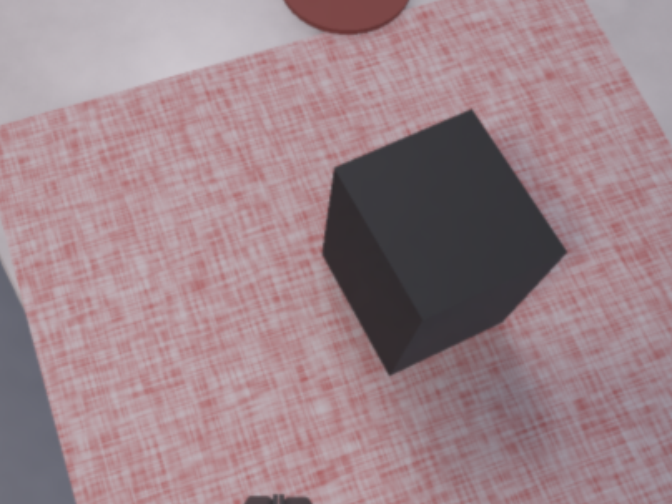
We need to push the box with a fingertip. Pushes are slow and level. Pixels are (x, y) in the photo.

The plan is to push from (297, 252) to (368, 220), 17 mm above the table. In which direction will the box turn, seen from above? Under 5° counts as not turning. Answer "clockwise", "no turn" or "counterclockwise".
clockwise
